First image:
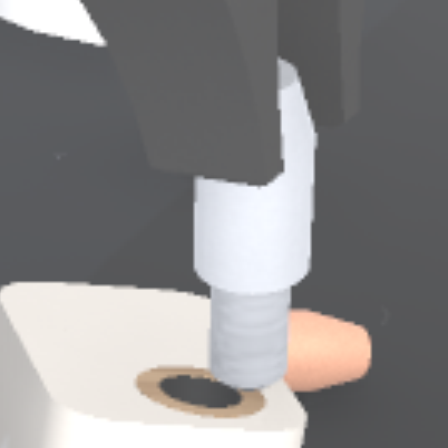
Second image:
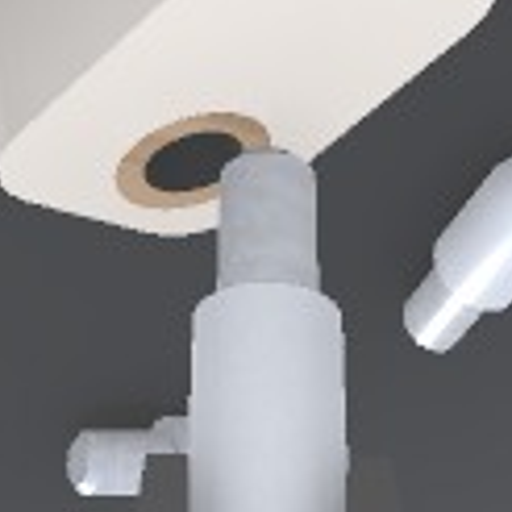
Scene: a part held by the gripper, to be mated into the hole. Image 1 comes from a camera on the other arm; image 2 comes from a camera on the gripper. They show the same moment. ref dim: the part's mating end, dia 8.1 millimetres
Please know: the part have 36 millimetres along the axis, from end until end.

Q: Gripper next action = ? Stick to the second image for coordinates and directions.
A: Tilt the part's back end 16° right and 3° farther from the camera, pivoting on its tip. Move the part 5.8 mm left and 2.7 mm closer to the camera. Then slide it straight in.
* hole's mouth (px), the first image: [200, 391]
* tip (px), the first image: [247, 375]
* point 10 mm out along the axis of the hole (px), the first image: [217, 302]
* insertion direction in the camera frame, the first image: [-0.11, 0.90, 0.41]
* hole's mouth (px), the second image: [194, 162]
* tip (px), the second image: [267, 165]
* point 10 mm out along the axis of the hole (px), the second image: [225, 266]
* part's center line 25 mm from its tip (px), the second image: [267, 459]
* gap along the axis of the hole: 0.9 mm
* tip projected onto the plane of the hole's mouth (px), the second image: [264, 156]
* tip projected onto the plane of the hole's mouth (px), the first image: [246, 384]
